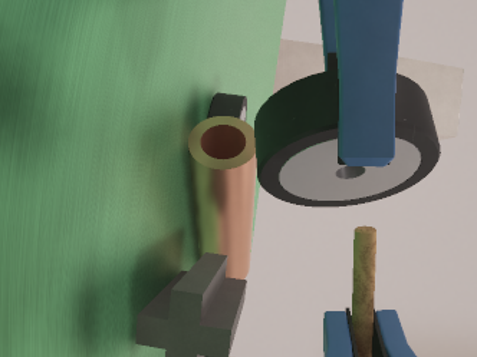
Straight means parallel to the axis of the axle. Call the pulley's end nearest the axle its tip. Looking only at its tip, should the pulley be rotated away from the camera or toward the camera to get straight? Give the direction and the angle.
Away from the camera, 32°

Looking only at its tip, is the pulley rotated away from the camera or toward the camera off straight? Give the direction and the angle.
Toward the camera, 32°

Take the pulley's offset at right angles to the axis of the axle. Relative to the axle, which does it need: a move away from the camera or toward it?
toward

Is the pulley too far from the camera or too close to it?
Too far from the camera, by 5.1 mm.

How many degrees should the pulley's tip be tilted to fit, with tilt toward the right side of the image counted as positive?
-9°

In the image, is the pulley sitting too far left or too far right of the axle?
Left

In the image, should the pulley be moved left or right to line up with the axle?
Right

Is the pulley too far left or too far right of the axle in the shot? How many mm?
Left, 4.1 mm
